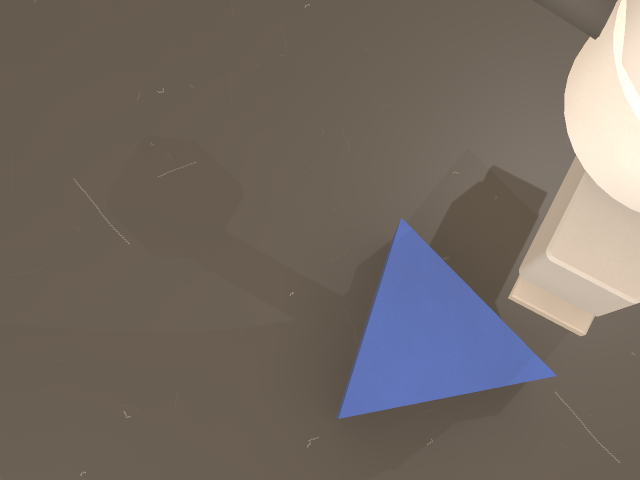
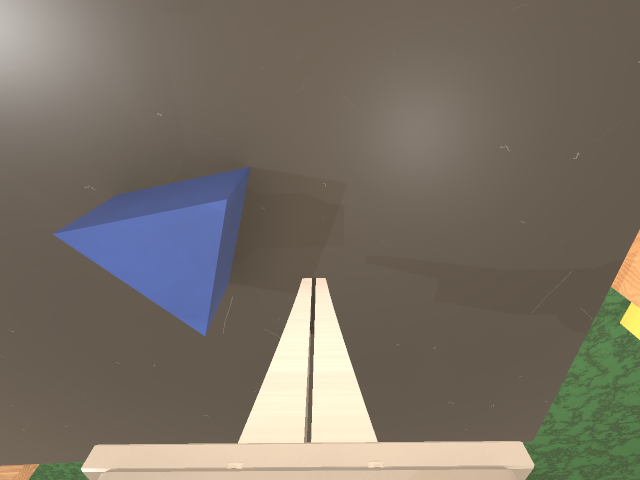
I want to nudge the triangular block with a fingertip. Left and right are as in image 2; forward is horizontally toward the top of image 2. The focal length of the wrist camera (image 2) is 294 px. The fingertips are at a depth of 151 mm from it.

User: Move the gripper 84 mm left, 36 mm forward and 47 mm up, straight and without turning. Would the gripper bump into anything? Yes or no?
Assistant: No

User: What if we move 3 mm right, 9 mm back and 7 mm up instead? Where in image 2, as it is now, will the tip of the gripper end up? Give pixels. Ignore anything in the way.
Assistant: [319, 302]

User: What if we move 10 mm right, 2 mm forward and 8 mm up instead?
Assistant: [334, 288]

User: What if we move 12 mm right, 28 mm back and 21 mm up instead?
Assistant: [336, 351]
